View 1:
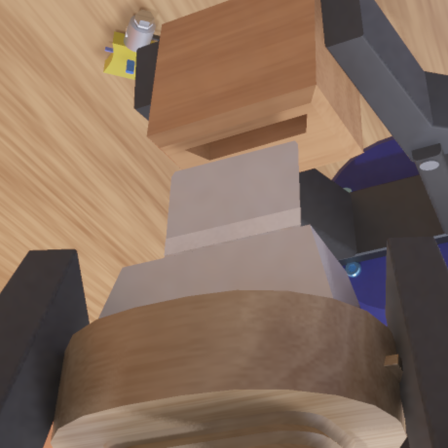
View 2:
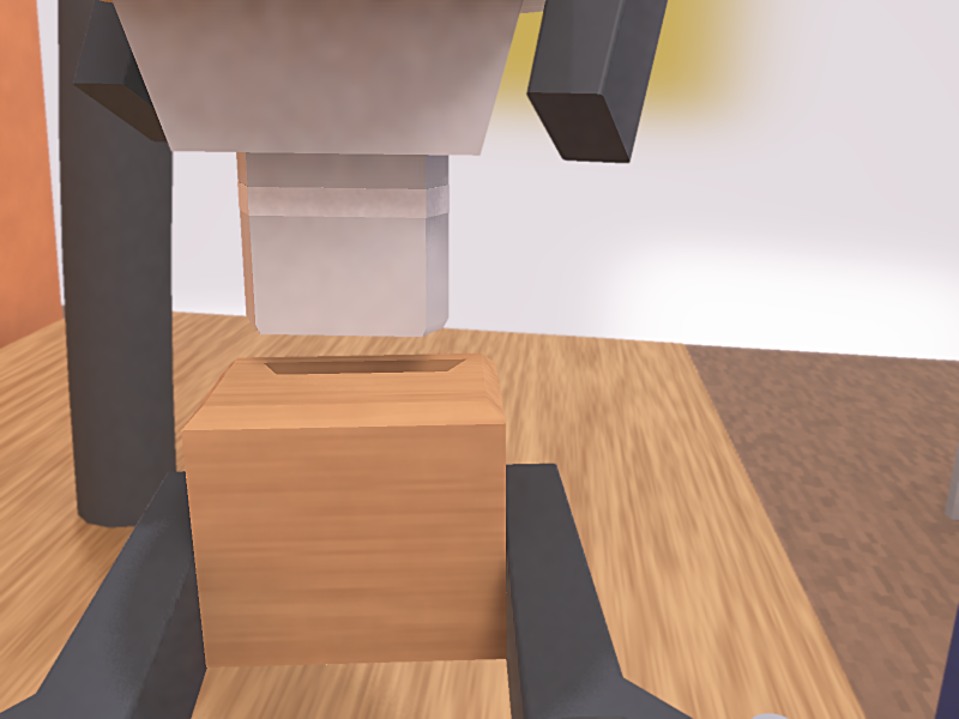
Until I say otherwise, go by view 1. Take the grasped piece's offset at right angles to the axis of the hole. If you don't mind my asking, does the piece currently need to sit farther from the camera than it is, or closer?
closer
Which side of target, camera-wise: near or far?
Far.
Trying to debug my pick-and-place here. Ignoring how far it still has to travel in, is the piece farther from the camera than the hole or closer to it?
Farther
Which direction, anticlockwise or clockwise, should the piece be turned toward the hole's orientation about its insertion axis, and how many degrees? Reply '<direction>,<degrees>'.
anticlockwise,3.4
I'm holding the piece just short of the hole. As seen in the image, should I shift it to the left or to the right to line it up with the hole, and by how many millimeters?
To the right, 1.9 mm
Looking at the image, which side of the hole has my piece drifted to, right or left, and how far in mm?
Left, 1.9 mm
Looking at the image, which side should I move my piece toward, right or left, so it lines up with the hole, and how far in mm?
Right, 1.9 mm
